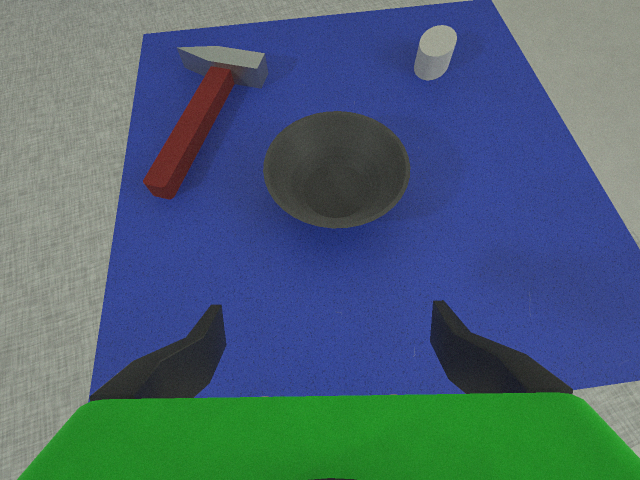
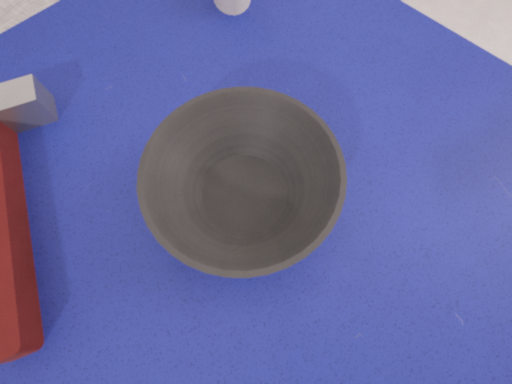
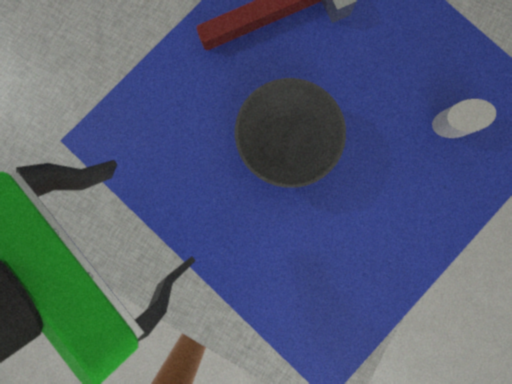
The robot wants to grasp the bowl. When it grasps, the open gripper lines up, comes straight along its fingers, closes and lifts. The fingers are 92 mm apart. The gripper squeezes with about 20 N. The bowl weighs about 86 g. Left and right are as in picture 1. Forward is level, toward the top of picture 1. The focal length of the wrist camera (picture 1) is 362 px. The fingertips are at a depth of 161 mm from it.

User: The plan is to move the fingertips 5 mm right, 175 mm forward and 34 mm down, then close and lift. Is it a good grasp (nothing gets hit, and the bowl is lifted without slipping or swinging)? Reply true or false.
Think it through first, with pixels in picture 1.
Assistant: Open fingertips: [270, 103] and [394, 100]
Their height above the table: 81 mm
Way in: clear.
Between the pads: nothing. They close 47 mm short of it.
Answer: false
